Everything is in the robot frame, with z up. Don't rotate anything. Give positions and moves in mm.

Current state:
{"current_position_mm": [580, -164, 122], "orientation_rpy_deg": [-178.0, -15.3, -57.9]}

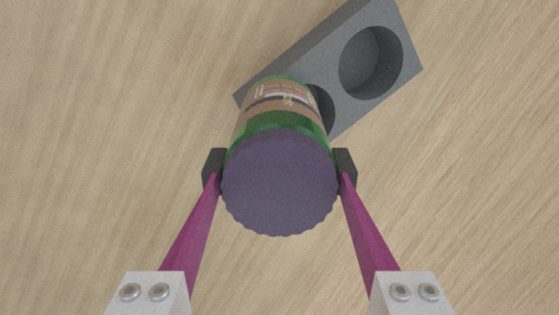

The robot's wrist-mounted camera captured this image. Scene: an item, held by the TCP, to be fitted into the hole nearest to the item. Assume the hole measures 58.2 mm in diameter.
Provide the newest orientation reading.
[-178.0, -15.3, -57.9]
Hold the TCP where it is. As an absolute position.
[580, -164, 122]
